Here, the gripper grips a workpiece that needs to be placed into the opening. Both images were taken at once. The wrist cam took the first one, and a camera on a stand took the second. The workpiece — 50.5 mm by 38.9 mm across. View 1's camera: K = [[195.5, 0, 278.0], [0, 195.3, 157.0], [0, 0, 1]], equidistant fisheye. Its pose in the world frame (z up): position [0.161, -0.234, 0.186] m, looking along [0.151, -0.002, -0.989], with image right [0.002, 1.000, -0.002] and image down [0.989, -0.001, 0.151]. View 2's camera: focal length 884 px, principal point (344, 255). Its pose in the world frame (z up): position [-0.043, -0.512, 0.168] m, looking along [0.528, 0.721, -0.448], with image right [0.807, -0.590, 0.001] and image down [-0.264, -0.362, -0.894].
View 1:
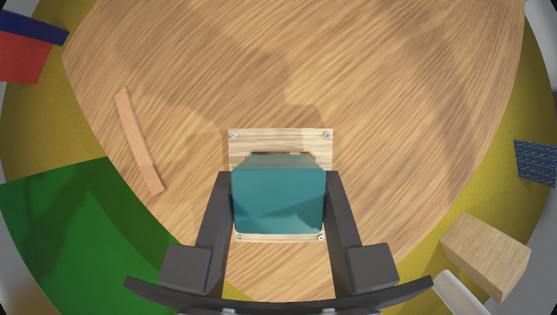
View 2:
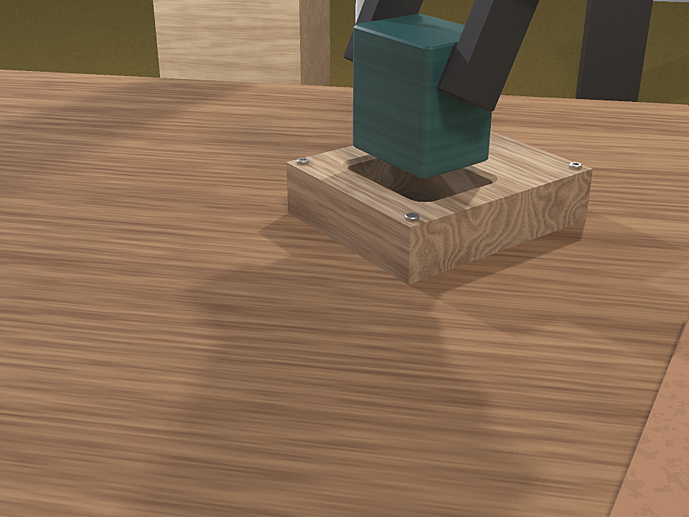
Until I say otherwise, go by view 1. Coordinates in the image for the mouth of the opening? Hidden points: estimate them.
(280, 177)

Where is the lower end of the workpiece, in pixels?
(278, 178)

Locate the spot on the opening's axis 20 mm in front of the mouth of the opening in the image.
(280, 184)

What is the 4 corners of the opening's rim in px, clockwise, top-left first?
(247, 151), (313, 151), (311, 201), (248, 201)

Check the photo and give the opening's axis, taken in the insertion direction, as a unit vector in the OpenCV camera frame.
[0.00, -0.15, 0.99]

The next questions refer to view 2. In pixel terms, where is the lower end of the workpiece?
(419, 153)

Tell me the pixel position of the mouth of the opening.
(418, 171)

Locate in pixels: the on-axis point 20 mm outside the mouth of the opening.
(420, 128)

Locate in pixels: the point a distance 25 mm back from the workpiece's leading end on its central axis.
(421, 98)

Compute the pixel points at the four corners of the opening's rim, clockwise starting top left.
(341, 163), (416, 144), (498, 179), (421, 202)

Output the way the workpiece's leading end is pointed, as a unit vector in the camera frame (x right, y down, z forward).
[0.00, 0.89, 0.46]

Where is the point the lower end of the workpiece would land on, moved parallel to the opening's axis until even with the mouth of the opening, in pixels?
(418, 172)

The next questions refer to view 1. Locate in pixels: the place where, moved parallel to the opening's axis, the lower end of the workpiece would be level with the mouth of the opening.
(278, 176)

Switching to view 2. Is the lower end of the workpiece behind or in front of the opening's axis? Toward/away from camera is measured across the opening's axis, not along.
in front

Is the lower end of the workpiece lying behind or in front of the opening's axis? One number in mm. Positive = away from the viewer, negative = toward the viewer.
-1.9

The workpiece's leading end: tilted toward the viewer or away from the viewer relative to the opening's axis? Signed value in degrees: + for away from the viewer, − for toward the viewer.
0

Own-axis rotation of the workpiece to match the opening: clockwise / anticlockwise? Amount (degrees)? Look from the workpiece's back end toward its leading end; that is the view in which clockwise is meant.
0°

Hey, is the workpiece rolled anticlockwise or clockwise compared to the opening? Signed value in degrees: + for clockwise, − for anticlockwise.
0
